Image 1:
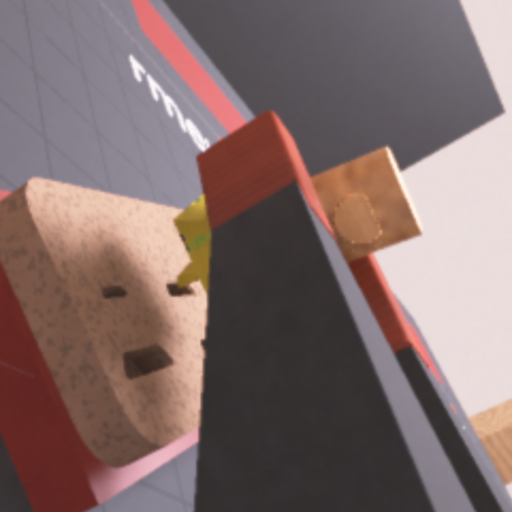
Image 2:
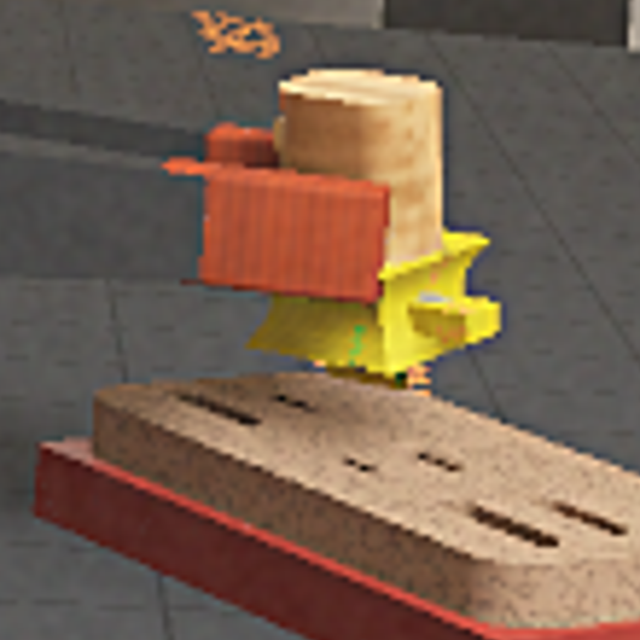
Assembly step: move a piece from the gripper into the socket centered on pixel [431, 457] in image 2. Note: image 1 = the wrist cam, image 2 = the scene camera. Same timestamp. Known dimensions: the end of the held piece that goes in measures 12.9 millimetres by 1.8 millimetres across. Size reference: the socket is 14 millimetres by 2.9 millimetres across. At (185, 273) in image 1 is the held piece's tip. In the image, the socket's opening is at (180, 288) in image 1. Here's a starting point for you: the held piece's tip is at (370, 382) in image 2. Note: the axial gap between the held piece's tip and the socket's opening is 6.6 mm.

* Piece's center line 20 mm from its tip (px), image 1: (290, 232)
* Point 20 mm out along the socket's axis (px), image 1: (267, 238)
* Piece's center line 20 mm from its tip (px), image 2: (364, 233)
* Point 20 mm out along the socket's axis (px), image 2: (445, 304)
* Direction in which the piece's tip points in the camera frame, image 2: [-0.01, 0.96, 0.27]
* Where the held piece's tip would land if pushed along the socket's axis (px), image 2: (366, 432)
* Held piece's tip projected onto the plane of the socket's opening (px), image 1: (154, 291)

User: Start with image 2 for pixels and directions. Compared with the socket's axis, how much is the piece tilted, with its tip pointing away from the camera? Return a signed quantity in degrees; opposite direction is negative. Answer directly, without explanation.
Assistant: +5

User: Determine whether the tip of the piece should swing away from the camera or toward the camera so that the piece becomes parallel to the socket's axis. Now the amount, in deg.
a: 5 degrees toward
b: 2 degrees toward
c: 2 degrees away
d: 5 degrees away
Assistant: a

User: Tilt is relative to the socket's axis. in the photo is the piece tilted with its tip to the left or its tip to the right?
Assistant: right

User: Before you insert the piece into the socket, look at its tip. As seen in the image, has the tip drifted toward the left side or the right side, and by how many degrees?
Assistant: The right side, 7 degrees

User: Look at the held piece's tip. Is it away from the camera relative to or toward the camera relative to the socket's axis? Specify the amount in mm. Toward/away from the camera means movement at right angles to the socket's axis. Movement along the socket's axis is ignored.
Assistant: 11.0 mm away

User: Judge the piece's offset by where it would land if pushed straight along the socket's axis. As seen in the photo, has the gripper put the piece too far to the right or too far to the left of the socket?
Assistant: It has put it too far to the left.

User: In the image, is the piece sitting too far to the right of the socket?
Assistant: No

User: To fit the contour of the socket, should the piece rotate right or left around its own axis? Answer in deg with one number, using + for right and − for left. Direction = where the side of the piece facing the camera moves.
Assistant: -16

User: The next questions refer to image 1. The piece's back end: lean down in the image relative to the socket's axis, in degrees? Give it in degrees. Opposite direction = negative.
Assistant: +8

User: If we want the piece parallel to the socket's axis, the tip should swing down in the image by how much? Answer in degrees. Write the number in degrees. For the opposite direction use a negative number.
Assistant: +8
